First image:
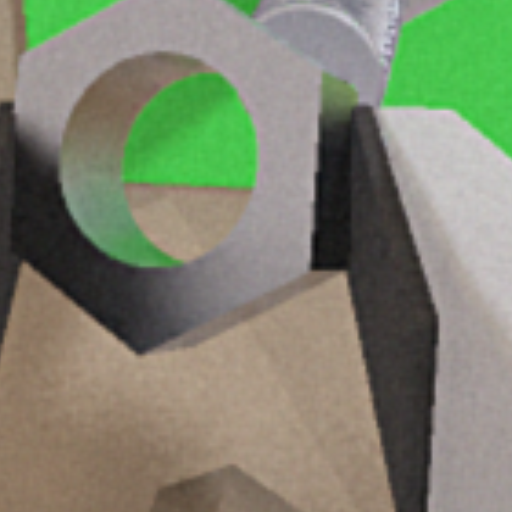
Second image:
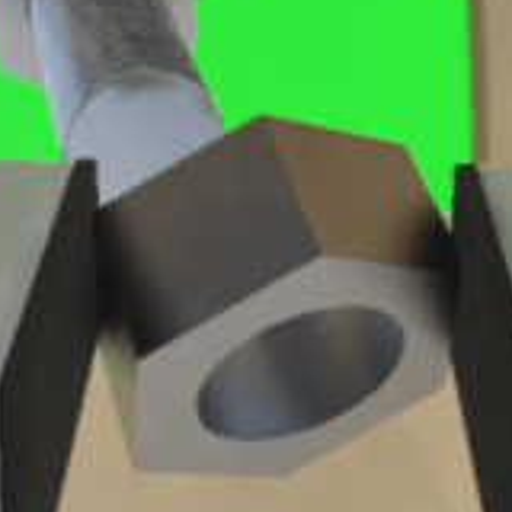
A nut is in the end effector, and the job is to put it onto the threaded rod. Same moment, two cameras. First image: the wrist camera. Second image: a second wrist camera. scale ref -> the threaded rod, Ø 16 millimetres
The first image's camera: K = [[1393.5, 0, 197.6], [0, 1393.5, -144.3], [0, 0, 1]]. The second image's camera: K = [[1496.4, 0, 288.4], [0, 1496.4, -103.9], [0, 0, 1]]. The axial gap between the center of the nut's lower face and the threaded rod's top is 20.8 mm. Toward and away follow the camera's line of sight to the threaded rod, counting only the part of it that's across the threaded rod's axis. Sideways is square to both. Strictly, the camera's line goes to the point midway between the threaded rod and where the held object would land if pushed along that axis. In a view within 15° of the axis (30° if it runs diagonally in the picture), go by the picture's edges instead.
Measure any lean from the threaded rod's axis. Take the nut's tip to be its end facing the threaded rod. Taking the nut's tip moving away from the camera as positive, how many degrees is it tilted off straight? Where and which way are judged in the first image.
23°
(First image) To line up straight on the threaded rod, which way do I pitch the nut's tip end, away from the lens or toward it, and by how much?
Toward the lens, 23°
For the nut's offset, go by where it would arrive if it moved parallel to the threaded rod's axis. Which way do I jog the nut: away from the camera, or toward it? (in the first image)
toward
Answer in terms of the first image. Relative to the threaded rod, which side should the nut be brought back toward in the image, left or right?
Right
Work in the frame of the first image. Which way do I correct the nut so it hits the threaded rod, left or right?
right
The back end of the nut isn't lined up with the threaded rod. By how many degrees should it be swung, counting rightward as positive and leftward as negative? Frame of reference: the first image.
+17°
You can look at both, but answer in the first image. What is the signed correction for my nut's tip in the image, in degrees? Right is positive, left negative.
-17°
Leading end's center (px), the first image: [210, 167]
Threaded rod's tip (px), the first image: [307, 77]
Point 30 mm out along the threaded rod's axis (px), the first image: [253, 216]
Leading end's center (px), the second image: [246, 232]
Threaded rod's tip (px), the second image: [145, 149]
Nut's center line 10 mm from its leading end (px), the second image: [286, 335]
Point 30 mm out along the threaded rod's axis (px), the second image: [199, 299]
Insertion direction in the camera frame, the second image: [-0.22, -0.21, 0.95]
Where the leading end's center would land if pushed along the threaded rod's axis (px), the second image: [203, 138]
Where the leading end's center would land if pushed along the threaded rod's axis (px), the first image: [253, 79]
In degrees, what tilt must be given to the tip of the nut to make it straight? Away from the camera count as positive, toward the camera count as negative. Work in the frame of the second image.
+29°
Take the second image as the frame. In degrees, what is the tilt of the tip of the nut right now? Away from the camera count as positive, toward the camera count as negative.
-29°
